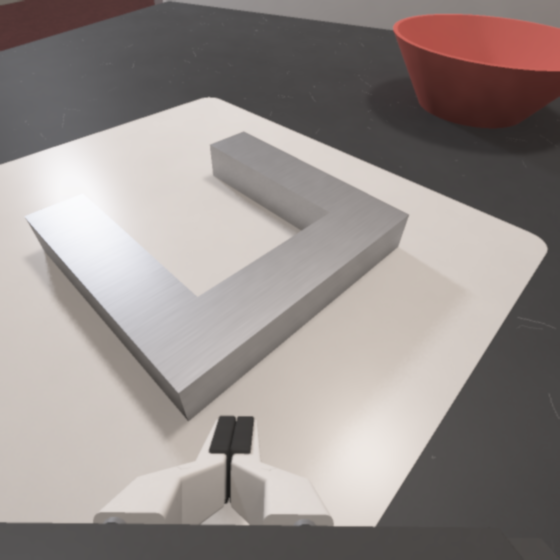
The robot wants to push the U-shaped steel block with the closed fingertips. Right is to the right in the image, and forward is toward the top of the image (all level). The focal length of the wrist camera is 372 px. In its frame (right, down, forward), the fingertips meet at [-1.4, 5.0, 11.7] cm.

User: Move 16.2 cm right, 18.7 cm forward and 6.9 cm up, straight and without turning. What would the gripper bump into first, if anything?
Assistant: Nothing

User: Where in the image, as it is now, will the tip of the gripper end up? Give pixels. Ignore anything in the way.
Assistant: [558, 40]

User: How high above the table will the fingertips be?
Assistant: 8.0 cm

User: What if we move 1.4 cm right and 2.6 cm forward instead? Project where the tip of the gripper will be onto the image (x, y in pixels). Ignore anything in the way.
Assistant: [280, 366]

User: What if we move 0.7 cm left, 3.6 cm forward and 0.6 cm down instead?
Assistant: [226, 351]
